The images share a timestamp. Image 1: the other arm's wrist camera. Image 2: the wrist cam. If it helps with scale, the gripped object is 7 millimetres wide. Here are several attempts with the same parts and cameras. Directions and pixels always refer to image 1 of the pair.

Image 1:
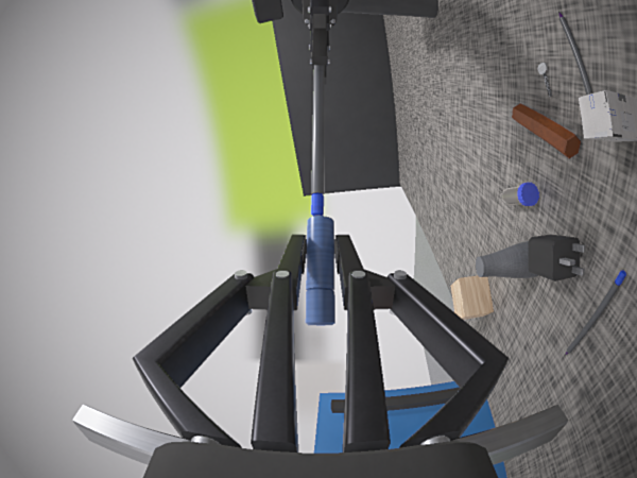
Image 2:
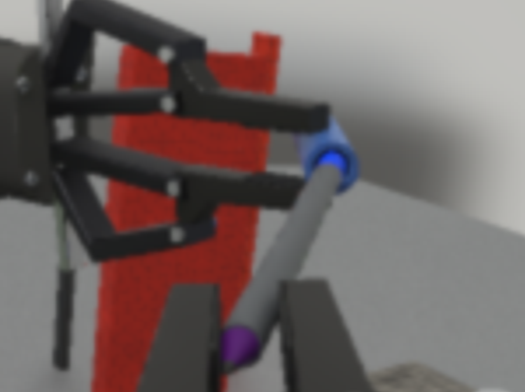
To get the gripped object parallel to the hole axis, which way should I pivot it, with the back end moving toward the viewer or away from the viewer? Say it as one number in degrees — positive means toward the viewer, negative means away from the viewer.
-12

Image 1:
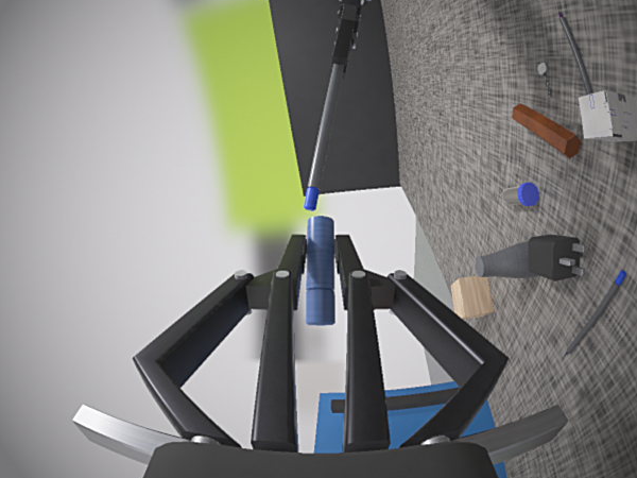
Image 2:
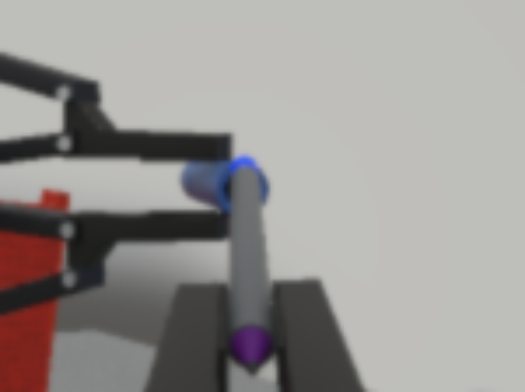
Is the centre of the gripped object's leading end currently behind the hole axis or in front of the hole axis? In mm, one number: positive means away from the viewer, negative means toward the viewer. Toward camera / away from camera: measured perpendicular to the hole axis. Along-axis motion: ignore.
-0.9
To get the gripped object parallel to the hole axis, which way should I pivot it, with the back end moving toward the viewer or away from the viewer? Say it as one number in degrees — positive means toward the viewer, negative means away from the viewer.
-14

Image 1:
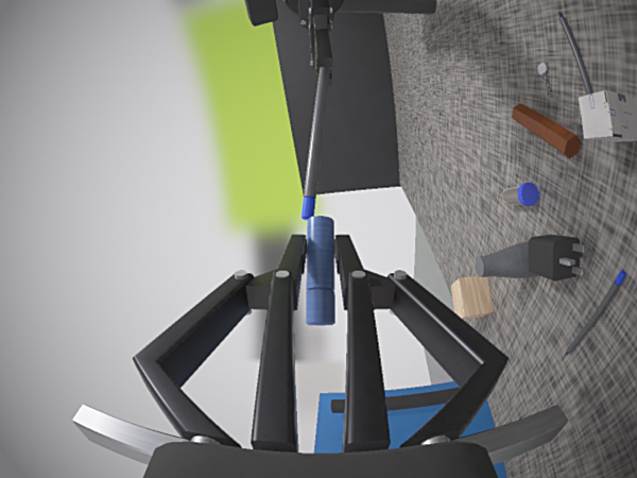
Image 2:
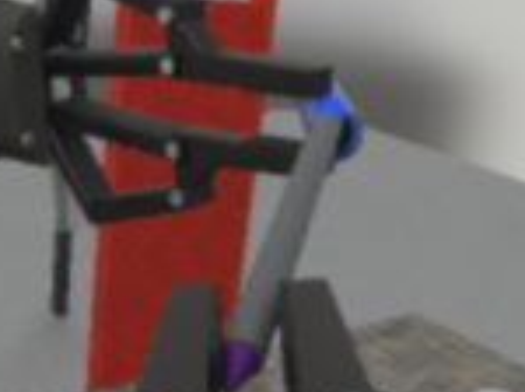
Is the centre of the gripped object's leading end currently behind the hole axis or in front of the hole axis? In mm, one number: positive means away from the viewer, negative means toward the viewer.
-0.4
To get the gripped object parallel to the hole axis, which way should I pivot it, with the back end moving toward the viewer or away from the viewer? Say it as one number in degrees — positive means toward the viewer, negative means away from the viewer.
-13

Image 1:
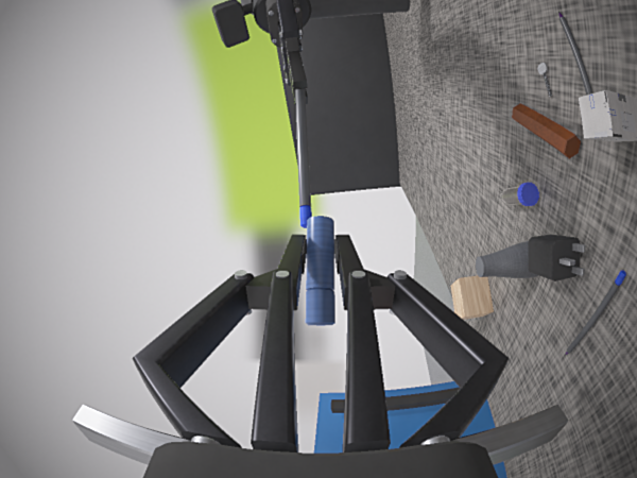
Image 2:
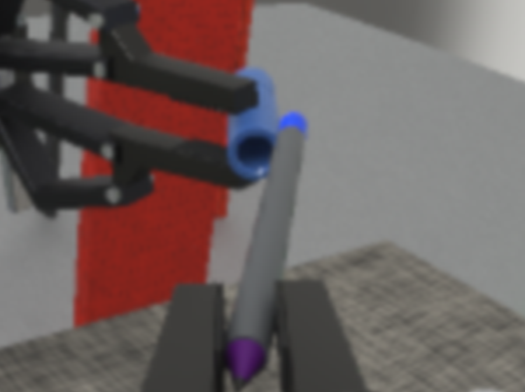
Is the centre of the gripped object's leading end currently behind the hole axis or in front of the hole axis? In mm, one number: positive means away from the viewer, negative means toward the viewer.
+10.2
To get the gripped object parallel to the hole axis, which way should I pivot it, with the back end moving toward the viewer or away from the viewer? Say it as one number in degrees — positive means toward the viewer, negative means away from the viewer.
-7

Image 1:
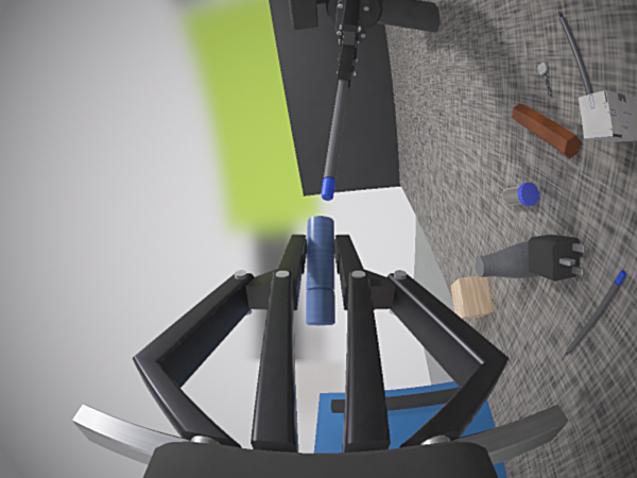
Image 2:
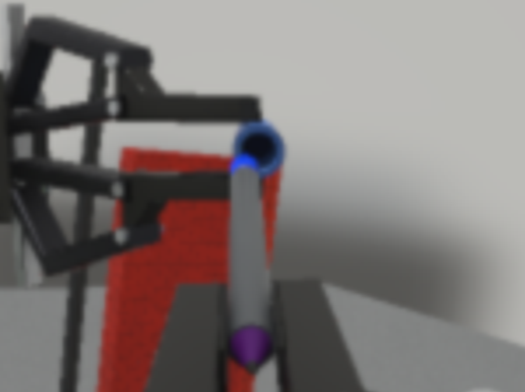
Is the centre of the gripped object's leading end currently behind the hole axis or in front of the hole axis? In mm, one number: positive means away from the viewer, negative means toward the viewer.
-4.0
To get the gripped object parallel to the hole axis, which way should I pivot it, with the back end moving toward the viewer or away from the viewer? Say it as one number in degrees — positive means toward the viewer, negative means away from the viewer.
0
